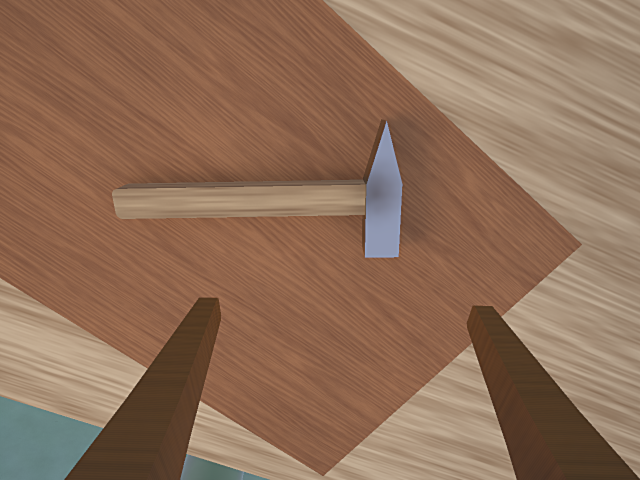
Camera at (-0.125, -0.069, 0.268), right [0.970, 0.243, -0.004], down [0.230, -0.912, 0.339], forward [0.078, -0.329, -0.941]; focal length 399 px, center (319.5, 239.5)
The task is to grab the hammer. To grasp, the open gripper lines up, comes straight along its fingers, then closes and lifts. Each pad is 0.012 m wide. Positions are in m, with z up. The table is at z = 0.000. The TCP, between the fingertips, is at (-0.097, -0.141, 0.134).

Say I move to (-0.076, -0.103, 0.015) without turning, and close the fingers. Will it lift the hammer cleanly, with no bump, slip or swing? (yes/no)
yes

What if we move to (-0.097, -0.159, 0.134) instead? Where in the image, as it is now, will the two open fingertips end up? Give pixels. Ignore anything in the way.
(212, 345) and (453, 352)

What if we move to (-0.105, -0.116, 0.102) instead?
(228, 216) and (447, 223)

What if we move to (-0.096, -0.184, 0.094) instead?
(227, 339) and (414, 344)

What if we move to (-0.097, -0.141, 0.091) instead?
(241, 262) and (438, 268)

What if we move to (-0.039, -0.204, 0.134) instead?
(327, 455) and (541, 461)

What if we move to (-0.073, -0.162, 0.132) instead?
(273, 359) and (505, 366)
